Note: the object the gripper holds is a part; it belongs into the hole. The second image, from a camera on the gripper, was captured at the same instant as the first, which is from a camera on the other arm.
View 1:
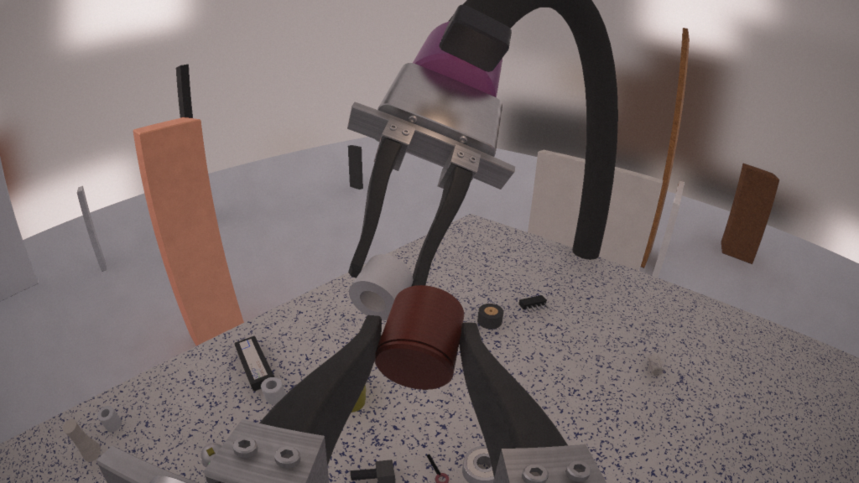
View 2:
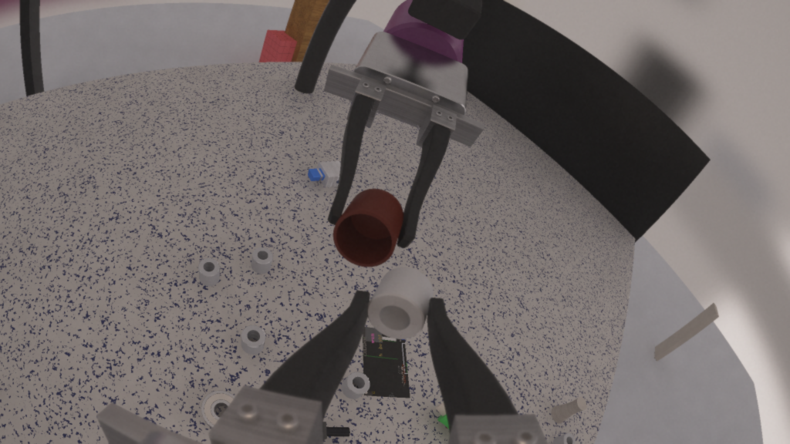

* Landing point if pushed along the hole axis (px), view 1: (367,314)
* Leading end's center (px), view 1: (372,301)
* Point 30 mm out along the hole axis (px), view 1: (441,263)
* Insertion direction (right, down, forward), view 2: [0.15, -0.43, 0.89]

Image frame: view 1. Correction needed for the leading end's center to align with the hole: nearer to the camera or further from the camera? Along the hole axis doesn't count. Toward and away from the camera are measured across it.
Nearer

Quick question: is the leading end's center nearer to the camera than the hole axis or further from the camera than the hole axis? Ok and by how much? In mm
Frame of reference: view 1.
16 mm further
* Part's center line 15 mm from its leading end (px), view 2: (398,309)

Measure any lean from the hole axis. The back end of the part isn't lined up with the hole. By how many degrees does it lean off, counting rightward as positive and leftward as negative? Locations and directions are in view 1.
+7°
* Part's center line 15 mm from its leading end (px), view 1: (385,280)
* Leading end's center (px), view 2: (406,290)
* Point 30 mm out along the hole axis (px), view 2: (345,277)
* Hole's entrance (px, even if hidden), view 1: (428,311)
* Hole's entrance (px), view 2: (363,240)
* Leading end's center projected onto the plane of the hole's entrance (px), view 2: (408,280)
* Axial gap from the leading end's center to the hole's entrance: 8 mm
